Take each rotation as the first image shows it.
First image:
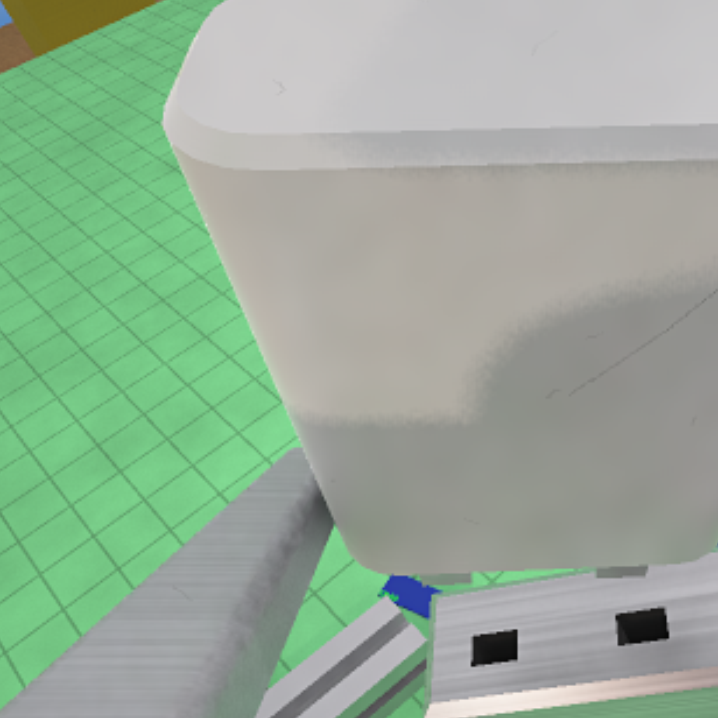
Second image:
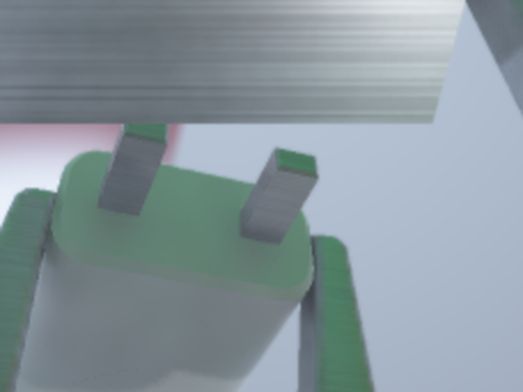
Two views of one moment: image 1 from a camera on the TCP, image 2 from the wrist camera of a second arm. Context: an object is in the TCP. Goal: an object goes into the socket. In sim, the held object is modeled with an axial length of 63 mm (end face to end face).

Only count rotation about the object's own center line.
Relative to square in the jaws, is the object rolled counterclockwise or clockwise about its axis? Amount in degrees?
counterclockwise, 3°
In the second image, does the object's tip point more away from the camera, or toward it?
toward
